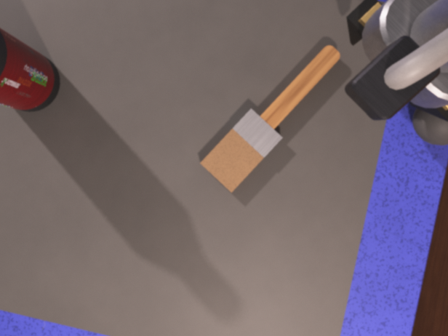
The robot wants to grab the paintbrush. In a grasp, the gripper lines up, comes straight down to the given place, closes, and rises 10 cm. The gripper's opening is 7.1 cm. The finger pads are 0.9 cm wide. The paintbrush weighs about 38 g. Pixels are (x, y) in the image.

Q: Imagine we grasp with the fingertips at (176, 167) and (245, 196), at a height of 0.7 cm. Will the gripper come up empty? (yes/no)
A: yes
